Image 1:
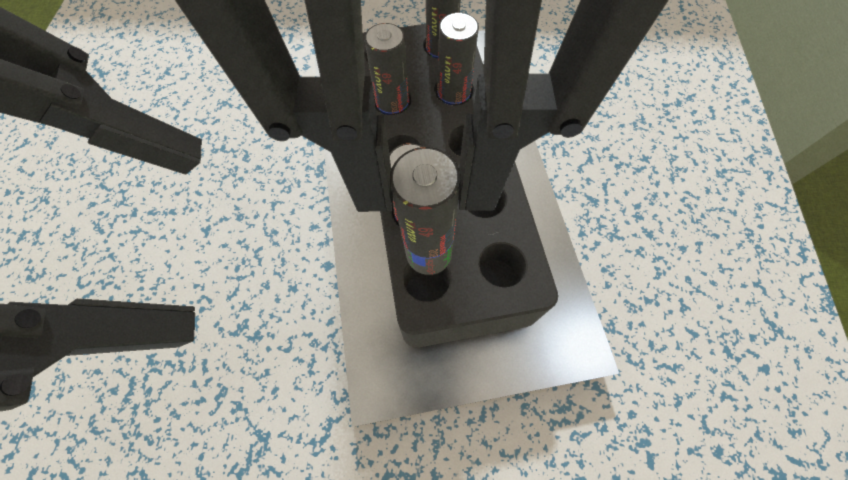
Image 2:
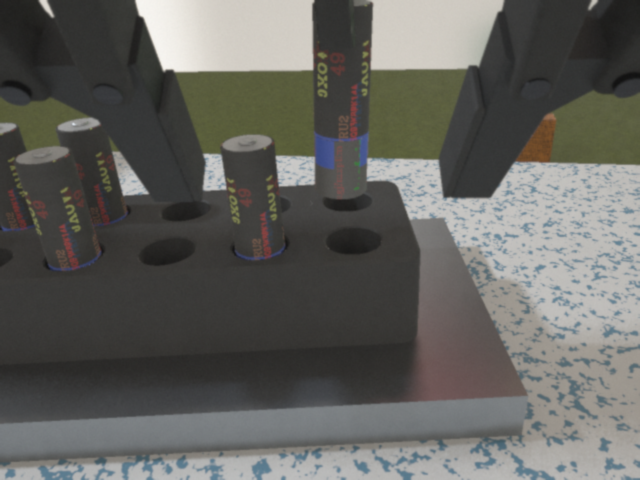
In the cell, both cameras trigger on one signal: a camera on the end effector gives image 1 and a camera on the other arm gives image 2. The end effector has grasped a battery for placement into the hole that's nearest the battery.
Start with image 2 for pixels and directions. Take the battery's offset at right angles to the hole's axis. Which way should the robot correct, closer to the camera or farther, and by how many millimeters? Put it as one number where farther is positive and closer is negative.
-1.8 mm
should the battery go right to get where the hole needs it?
yes
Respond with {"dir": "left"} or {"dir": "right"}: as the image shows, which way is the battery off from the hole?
{"dir": "left"}
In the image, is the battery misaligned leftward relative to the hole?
Yes
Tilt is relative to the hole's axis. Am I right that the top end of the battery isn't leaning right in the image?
No
